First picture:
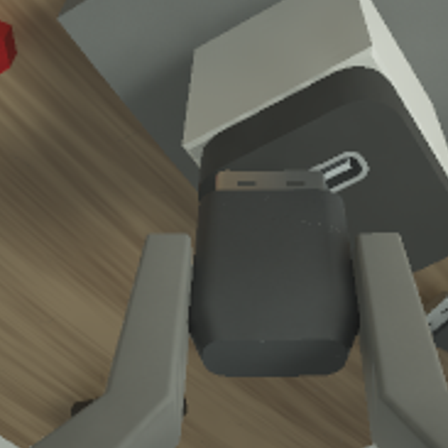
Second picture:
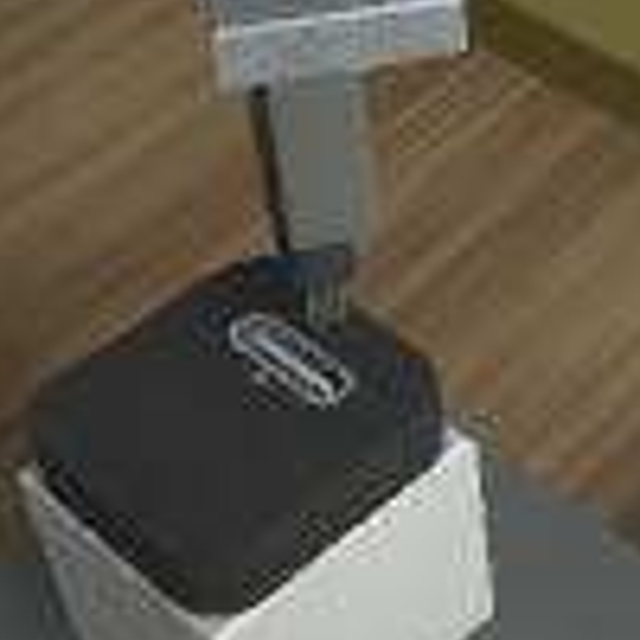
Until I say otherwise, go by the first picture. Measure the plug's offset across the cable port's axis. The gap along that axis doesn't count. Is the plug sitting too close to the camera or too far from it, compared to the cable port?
Too close
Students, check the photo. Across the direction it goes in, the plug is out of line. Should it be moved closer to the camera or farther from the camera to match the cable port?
Farther
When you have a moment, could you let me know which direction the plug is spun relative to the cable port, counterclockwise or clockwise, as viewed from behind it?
Clockwise
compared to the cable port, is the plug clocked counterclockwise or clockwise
clockwise
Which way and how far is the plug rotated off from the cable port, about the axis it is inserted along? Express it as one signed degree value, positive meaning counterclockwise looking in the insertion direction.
-32°
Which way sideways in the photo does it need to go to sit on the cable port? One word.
right
